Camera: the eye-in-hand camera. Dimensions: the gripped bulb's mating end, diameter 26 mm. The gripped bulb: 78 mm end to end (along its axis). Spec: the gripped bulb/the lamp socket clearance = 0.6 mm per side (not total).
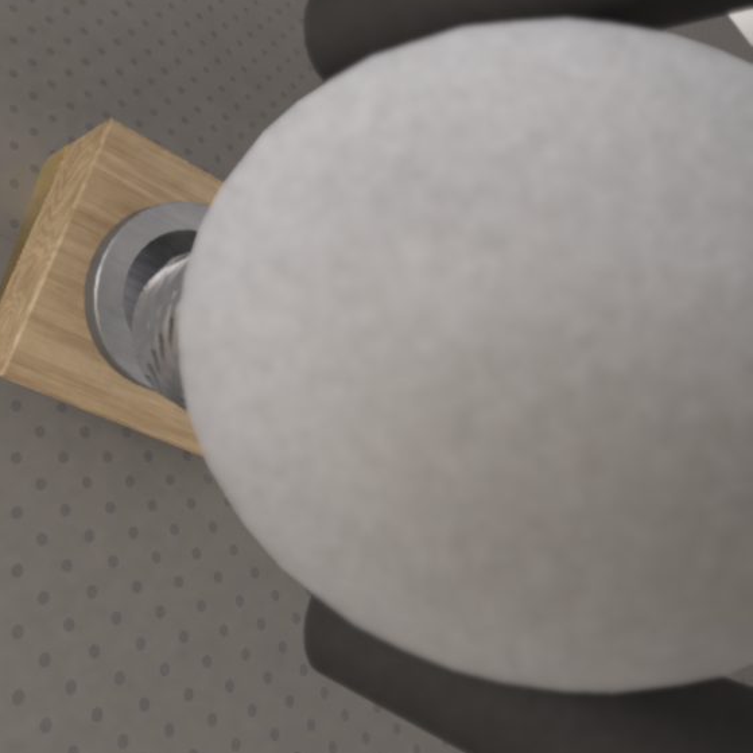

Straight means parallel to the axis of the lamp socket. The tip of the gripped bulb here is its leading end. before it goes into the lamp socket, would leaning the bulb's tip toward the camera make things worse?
no
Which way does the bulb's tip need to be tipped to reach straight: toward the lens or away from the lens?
Toward the lens, by 7.4°.
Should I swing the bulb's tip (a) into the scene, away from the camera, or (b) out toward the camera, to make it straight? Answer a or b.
b
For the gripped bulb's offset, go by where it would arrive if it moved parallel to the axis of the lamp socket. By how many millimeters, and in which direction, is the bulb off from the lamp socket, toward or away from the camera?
8 mm toward the camera
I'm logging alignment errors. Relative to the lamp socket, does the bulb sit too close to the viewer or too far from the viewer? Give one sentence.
It sits too close to the viewer.
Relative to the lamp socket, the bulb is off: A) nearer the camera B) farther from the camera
A
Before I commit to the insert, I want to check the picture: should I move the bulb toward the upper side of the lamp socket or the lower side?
Move it toward the upper side in the picture.
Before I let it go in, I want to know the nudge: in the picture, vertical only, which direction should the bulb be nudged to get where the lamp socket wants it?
Up
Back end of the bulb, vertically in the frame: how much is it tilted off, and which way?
3.1°, up
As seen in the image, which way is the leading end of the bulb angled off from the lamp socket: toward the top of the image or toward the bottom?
bottom
